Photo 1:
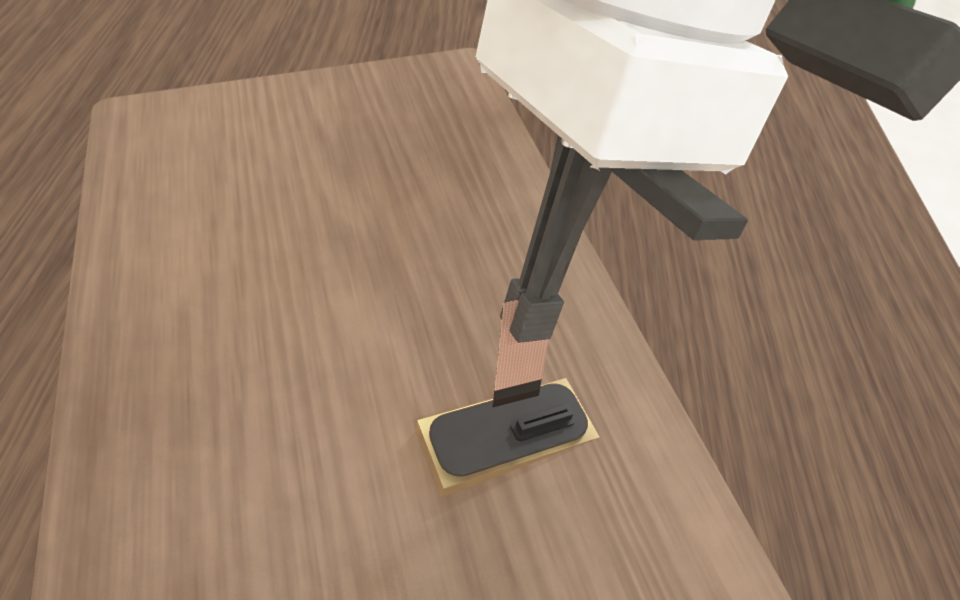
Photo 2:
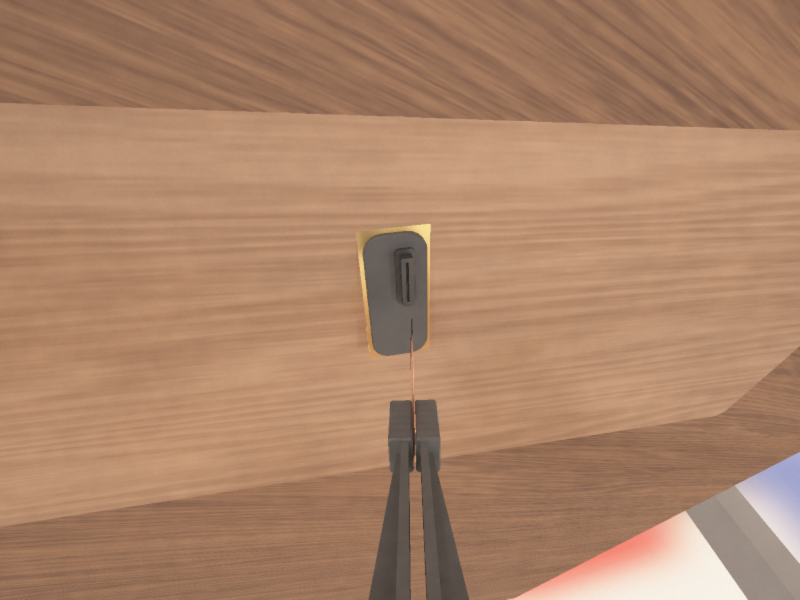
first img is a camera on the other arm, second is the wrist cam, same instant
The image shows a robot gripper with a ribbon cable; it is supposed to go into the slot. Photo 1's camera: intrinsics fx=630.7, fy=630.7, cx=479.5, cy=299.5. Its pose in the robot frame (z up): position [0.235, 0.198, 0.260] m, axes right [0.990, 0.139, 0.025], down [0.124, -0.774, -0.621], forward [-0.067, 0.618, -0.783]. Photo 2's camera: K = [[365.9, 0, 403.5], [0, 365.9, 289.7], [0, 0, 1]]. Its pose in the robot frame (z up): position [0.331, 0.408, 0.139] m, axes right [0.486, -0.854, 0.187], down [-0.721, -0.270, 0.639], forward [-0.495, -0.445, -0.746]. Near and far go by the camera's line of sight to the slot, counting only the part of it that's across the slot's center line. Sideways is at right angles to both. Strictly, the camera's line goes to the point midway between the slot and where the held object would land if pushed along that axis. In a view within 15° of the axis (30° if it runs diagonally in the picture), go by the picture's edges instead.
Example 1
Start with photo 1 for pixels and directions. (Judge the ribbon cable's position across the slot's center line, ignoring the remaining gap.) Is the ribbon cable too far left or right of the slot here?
left
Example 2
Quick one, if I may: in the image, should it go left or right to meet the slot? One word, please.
right
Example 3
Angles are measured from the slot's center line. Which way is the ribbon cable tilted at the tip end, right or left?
Right
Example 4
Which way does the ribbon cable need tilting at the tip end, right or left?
Left
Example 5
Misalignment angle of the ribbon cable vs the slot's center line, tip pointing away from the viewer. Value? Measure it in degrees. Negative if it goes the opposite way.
-7.4
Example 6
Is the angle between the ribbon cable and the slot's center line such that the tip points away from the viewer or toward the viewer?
toward
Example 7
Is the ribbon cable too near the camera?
Yes
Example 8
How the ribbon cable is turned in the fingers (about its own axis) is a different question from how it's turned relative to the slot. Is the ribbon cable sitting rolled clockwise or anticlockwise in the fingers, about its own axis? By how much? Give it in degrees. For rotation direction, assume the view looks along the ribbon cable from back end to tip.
clockwise, 2.5°
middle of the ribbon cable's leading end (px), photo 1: (515, 401)
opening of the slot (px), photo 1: (546, 416)
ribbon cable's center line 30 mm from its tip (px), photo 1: (523, 348)
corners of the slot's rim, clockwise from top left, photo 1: (523, 421), (566, 408), (567, 411), (524, 424)
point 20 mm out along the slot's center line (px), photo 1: (556, 391)
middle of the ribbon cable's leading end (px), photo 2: (411, 337)
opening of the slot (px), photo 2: (408, 283)
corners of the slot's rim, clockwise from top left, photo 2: (406, 263), (408, 262), (409, 302), (407, 302)
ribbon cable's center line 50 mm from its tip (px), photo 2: (414, 438)
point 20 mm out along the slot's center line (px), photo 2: (417, 309)
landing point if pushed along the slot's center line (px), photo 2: (404, 313)
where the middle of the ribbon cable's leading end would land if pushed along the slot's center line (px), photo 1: (508, 422)
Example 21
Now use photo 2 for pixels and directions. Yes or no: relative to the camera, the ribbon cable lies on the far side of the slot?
Yes
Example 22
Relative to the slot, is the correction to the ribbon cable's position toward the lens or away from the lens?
Toward the lens
